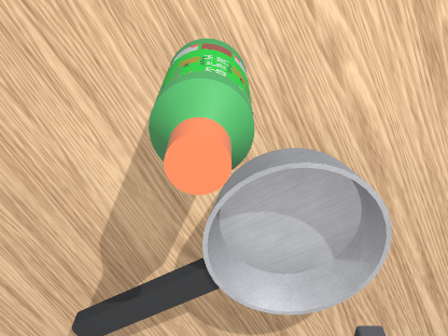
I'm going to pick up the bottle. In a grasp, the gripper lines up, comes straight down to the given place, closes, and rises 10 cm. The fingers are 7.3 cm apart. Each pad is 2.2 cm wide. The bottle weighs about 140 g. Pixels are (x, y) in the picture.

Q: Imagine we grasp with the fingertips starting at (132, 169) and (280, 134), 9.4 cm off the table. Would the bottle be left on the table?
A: No
